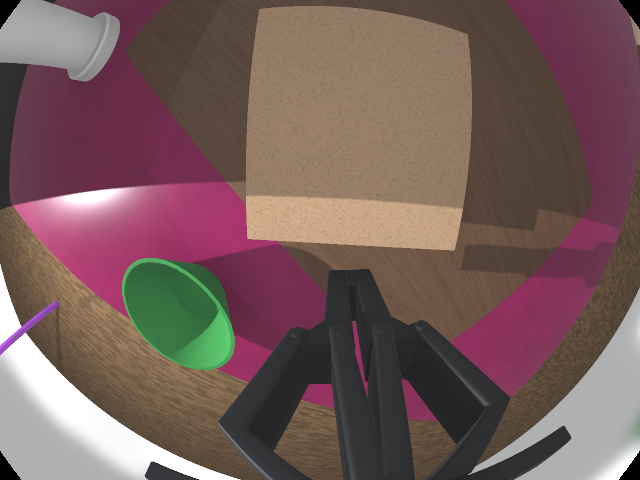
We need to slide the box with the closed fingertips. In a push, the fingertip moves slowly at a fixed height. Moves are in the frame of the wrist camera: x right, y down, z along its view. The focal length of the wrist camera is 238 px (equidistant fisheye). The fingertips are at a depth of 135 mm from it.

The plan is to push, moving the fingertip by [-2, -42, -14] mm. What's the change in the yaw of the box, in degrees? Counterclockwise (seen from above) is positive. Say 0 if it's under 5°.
0
